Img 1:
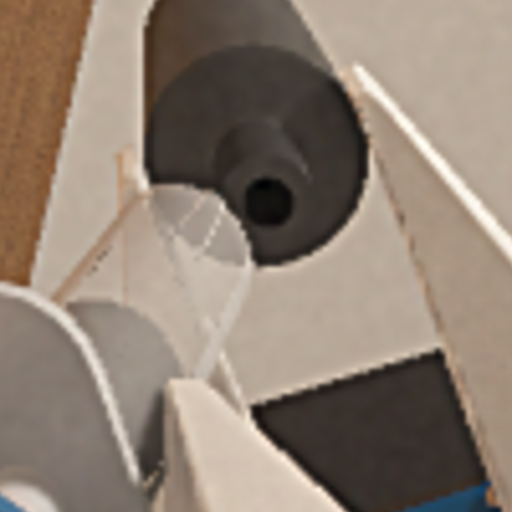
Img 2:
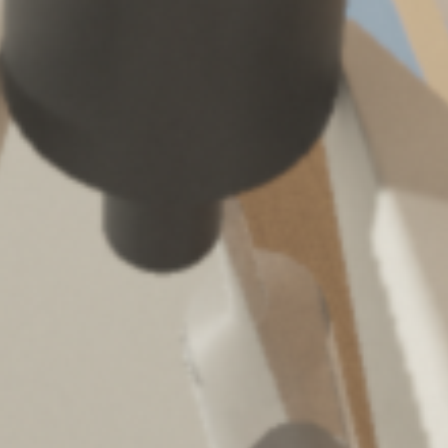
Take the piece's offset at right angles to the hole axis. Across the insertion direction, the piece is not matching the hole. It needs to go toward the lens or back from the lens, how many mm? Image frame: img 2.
Toward the lens, 3.2 mm.

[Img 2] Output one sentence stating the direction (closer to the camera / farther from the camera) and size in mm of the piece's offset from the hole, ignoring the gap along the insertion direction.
The piece is 3.2 mm farther from the camera.

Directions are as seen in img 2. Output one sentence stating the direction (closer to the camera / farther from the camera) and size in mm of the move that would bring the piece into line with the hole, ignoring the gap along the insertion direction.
Move it 3.2 mm closer to the camera.

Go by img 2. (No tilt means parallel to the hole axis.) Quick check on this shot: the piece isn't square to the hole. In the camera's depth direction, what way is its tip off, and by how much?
Toward the camera, 6°

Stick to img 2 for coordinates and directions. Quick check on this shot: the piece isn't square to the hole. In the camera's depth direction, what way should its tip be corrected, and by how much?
Away from the camera, 6°

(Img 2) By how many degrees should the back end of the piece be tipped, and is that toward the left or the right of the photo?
14°, toward the left.

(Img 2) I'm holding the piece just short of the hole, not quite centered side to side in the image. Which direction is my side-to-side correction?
Leftward.

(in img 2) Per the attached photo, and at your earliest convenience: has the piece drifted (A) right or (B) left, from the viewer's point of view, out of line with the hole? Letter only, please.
A
